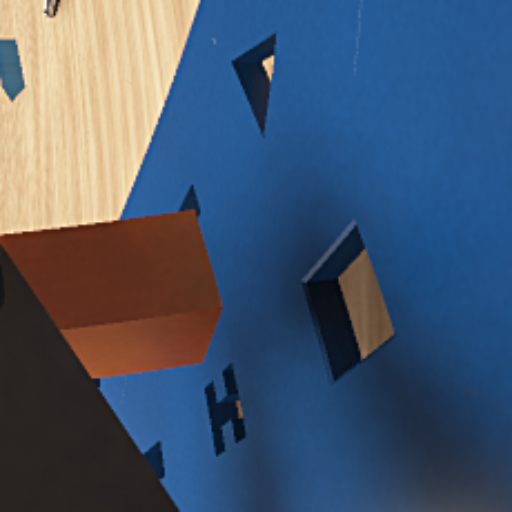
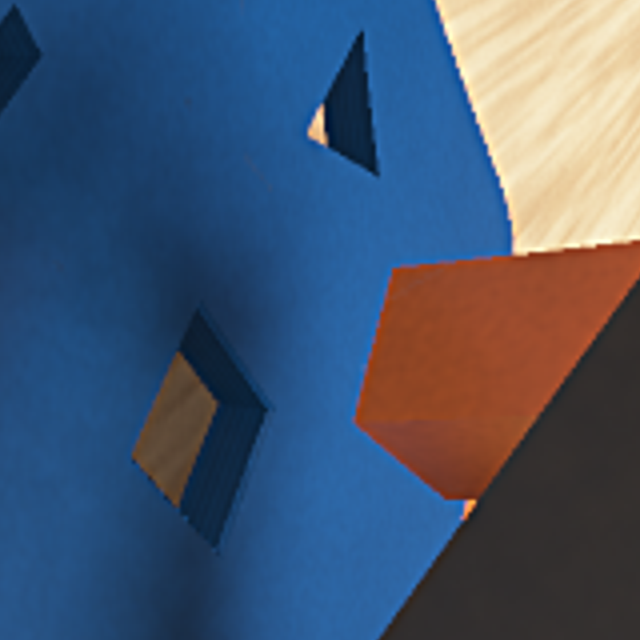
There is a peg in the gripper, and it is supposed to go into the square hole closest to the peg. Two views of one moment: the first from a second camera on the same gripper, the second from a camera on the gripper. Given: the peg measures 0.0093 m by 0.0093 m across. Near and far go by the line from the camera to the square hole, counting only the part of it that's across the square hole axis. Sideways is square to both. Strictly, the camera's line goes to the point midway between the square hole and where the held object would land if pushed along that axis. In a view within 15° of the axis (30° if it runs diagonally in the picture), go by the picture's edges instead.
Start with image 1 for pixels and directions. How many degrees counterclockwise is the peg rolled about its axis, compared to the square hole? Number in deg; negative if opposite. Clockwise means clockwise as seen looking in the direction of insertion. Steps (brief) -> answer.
Across its tip, its midline runs from (187, 243) to (212, 337)
Matched to the square hole, that would run from (188, 240) to (211, 339)
So it's rolled about 6° counterclockwise
So: 6
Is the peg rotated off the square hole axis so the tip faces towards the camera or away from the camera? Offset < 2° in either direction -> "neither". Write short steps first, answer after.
Tip at (199, 288)
10 mm back along its center line: (82, 304)
If it were straight, that would be at (85, 296)
The difference has a component of 4.8 px away from the camera
At about 2.96 px/mm, that's 4.8 / 2.96 = 1.6 mm
Its rear end leans asin(1.6 / 10) = 9° that way, so its tip points towards the camera
So: Towards
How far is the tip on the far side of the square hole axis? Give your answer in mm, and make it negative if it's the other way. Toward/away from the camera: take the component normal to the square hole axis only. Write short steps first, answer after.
Image 1: tip at (199, 288), square hole at (343, 305)
Image 2: tip at (418, 386), square hole at (209, 431)
Let g be the gap along the axis, d the offset away from image 1's camera, and s the offset downward in image 1
s ≈ -2.9 mm
In image 1 it looks 11.9 mm out along the axis: 0.82 g + 0.58 d + 0.02 s = 11.9
In image 2 it looks 11.1 mm out along the axis: 0.82 g - 0.33 d - 0.46 s = 11.1
Solving: g = 12.9 mm, d = 2.4 mm
So: 2.4
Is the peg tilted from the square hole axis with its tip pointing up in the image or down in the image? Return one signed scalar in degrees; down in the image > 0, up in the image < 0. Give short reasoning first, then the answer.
Tip at (199, 288)
10 mm back along its center line: (82, 304)
If it were straight, that would be at (85, 296)
The difference has a component of 7.9 px down in the image
At about 12.34 px/mm, that's 7.9 / 12.34 = 0.6 mm
Its rear end leans asin(0.6 / 10) = 3° that way, so its tip points up in the image
So: -3
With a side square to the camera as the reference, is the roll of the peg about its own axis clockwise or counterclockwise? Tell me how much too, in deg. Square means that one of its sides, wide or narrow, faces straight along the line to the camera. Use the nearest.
31° counterclockwise
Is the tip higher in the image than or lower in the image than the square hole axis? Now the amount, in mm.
2.9 mm higher
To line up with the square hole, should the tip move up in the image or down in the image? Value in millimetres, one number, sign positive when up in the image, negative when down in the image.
-2.9
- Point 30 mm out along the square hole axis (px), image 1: (2, 337)
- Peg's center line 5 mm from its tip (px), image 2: (498, 382)
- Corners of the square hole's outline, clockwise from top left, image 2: (201, 307), (272, 410), (221, 550), (135, 456)
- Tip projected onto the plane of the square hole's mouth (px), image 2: (221, 369)
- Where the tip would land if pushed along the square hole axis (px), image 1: (326, 275)
